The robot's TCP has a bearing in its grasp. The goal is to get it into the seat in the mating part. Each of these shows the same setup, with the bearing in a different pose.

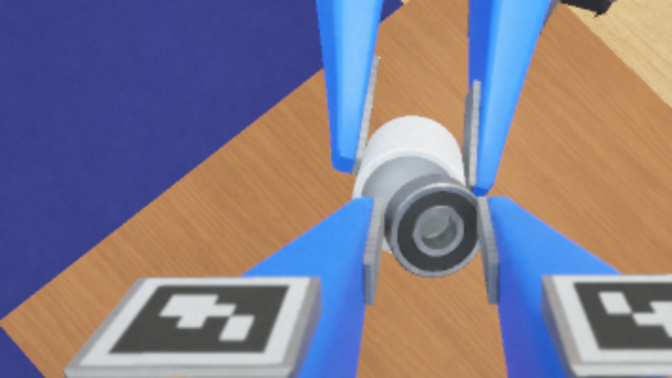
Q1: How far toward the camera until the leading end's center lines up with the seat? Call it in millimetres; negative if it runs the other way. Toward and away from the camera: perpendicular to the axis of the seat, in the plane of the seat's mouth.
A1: +1.2
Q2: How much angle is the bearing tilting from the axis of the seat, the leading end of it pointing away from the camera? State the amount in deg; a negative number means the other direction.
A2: -1.0
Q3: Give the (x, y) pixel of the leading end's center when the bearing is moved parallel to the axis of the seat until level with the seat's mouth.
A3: [430, 210]

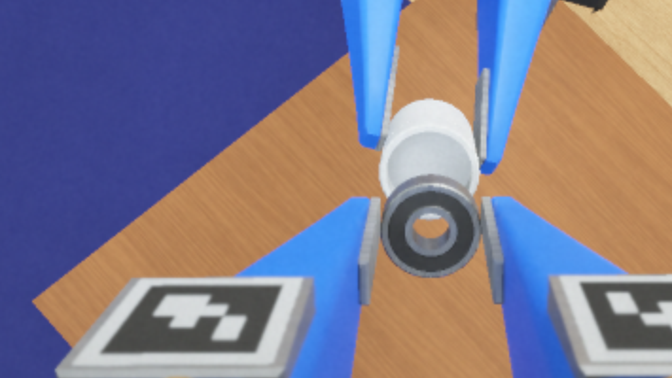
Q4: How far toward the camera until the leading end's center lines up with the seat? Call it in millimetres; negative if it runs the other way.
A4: +0.2
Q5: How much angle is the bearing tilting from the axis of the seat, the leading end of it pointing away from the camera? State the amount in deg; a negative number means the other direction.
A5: 0.0
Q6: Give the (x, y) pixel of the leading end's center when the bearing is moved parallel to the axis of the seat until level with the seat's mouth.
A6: [430, 174]
